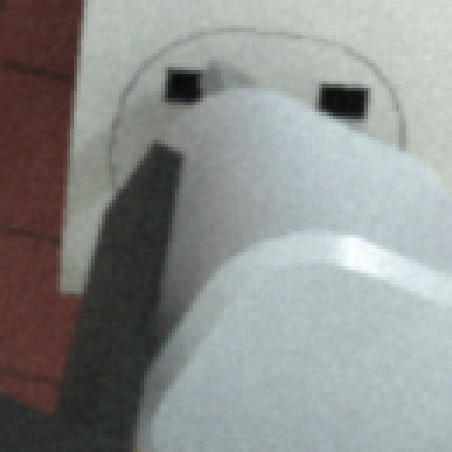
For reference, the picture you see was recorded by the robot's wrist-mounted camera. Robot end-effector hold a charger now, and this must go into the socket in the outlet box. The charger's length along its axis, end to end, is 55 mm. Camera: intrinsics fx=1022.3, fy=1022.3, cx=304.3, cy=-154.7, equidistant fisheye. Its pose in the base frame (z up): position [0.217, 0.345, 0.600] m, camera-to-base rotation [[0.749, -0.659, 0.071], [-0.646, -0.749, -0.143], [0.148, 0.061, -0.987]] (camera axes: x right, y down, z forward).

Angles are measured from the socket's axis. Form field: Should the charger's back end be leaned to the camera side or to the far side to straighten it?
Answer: The back end should be leaned 6° to the camera side.
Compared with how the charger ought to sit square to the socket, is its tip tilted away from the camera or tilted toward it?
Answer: Toward it
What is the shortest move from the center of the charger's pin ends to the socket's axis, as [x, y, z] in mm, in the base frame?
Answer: [0.4, -0.2, 0.0]
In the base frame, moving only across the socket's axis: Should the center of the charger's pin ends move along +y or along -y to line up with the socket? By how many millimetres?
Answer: 0 mm
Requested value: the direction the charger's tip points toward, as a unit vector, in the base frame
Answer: [0.01, 0.11, -0.99]
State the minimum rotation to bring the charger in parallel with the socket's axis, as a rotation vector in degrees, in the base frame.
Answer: [-6, 1, 0]
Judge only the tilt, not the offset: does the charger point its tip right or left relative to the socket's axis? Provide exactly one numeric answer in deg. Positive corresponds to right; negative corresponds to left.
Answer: -2
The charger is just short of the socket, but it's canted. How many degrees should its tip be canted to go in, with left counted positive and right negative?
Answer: -2°
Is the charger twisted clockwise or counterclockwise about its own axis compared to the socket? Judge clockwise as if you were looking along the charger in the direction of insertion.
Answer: Clockwise
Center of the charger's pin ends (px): (258, 164)
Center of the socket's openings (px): (259, 156)
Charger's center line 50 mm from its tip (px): (343, 379)
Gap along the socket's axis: 3 mm
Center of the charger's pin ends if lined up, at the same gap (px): (261, 163)
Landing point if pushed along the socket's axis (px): (256, 157)
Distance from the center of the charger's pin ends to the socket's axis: 0 mm
